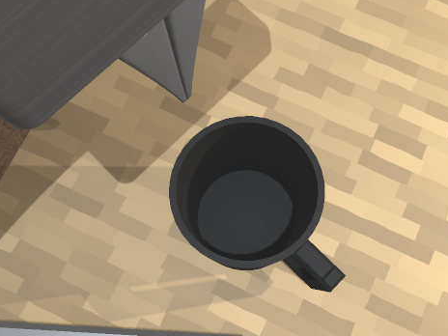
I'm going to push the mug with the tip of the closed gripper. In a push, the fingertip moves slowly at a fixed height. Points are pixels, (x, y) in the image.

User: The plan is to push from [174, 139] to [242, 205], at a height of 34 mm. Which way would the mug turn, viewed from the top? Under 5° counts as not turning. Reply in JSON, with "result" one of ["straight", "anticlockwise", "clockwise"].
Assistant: {"result": "straight"}
